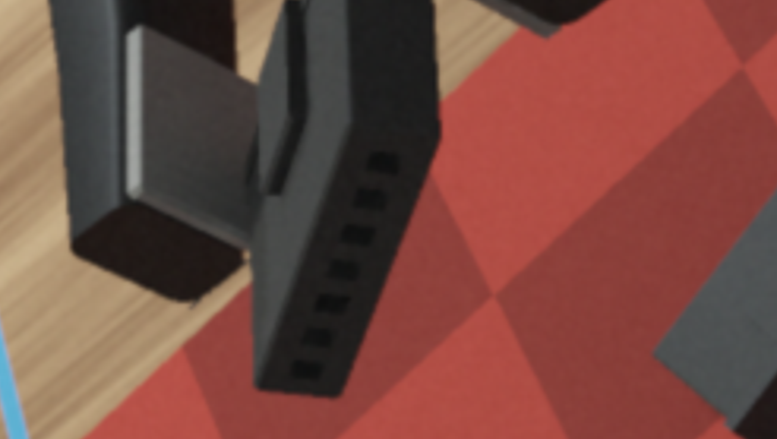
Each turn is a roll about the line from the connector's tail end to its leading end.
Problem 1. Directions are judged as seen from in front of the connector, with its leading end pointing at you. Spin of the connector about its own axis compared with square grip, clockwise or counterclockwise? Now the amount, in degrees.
28° counterclockwise

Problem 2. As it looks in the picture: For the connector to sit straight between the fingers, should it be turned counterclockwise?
No

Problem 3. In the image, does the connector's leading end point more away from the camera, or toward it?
Toward

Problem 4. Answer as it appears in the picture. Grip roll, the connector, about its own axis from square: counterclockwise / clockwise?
Counterclockwise
